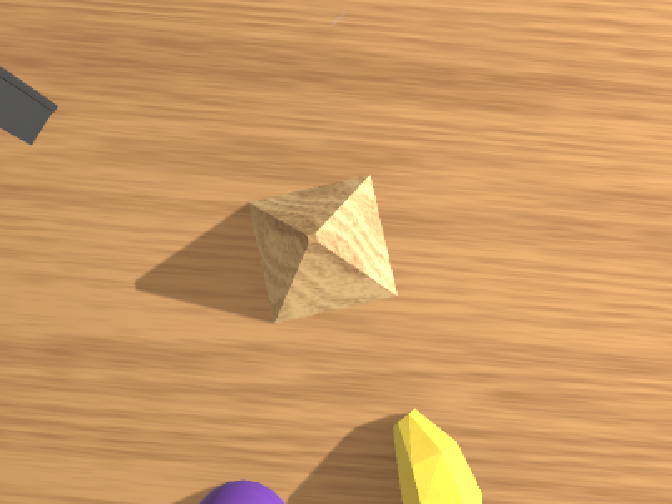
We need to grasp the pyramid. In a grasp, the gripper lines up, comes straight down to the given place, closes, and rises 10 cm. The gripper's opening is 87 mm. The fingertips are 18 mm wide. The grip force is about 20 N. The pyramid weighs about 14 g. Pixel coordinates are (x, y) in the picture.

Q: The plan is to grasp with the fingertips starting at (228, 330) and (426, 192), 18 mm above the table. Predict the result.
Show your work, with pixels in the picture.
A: Way in: clear.
The fingers overlap it by 11 mm from their tips.
They meet a corner or a slope.
That's too steep for friction to hold.
Answer: It slips out of the fingers as they lift.
